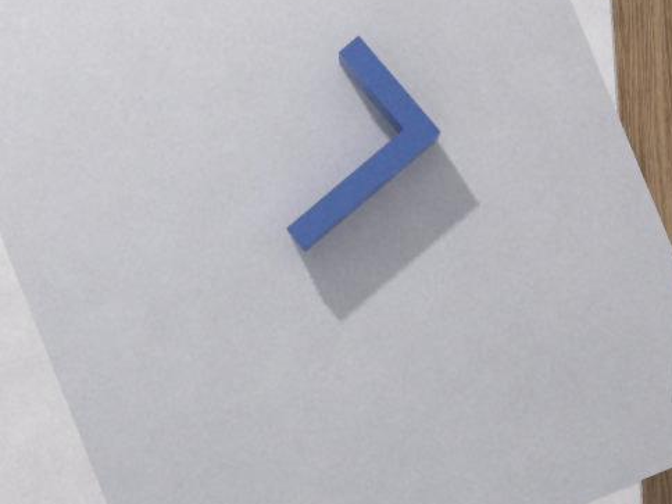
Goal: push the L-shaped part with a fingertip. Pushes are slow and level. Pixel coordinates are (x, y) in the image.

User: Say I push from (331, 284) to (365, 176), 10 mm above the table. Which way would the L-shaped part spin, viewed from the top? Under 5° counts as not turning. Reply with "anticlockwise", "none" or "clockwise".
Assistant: clockwise
